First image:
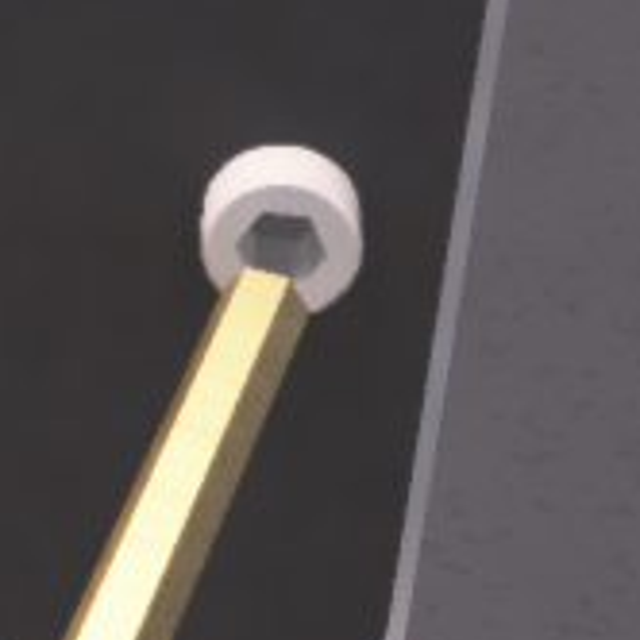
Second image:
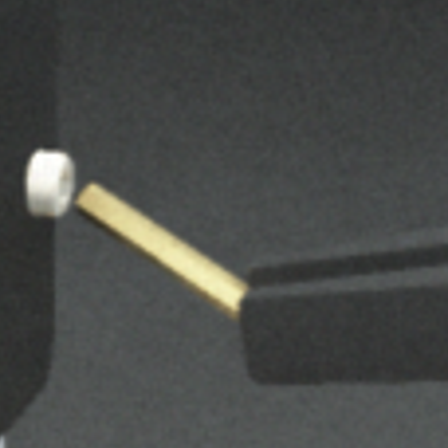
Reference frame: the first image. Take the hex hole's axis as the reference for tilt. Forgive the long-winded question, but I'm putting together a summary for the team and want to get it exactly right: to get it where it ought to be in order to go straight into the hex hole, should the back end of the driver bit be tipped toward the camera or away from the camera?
Toward

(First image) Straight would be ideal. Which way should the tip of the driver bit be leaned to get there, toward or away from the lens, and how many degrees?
Away from the lens, 21°

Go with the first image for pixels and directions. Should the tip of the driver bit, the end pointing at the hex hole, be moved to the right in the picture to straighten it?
No

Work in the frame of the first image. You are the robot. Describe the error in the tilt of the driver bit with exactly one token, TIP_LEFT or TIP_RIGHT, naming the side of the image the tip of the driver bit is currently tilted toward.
TIP_RIGHT

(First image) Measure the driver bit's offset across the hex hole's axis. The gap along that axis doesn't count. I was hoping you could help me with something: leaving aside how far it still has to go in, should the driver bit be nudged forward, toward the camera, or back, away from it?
forward

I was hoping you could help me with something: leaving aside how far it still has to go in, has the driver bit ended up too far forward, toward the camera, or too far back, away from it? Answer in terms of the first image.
back

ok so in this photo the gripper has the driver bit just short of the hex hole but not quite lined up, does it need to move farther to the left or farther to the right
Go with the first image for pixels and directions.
farther to the right

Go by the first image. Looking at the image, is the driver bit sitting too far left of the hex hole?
Yes
